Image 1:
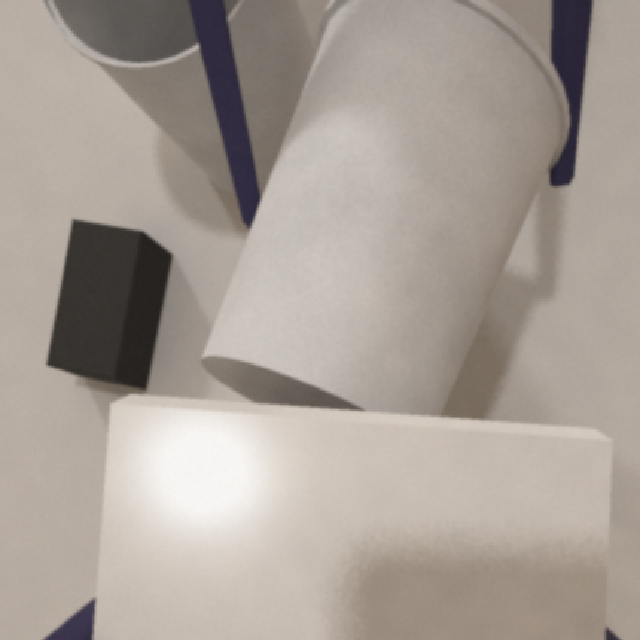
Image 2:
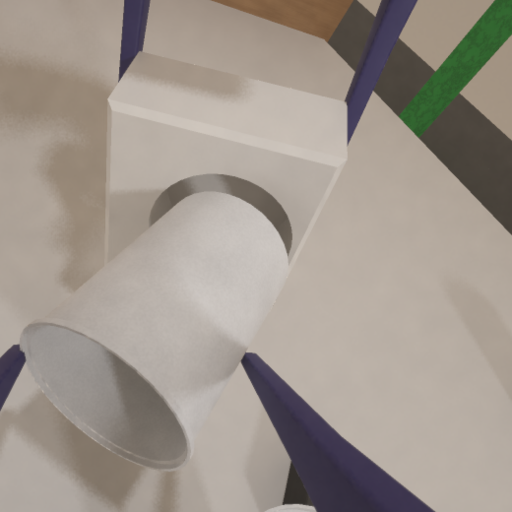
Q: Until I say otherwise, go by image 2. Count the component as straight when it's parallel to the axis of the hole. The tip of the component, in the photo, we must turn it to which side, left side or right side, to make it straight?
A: left
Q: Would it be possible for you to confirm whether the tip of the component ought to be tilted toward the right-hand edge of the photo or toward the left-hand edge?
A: It ought to be tilted toward the left-hand edge.
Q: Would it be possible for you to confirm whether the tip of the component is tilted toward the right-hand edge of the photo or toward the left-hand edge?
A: It is tilted toward the right-hand edge.
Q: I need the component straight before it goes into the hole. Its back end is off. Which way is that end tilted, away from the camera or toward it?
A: Toward the camera.
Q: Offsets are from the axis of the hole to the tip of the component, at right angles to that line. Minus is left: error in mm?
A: 4 mm
